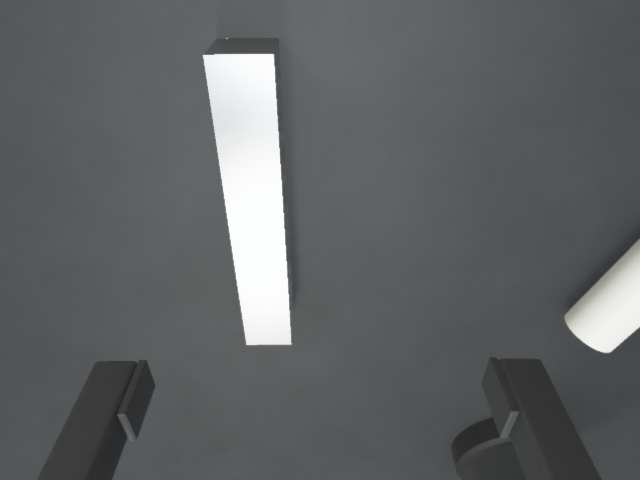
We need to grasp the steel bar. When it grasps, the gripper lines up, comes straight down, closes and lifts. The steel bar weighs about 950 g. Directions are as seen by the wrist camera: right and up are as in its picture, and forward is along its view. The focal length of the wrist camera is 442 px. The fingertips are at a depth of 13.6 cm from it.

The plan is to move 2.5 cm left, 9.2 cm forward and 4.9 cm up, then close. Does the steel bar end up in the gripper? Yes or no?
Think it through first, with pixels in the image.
Open fingertips: [169, 223] and [368, 222]
Their height above the table: 1.4 cm
Way in: clear.
The fingers overlap it by 1.4 cm from their tips.
Width at the pads: 2.5 cm
Once gripped, the pads press on it head-on.
Weight: about 950 g
Center of mass: [260, 215], 0.4 cm horizontally from the middle of where it's gripped
The pads can hold that.
Answer: Yes
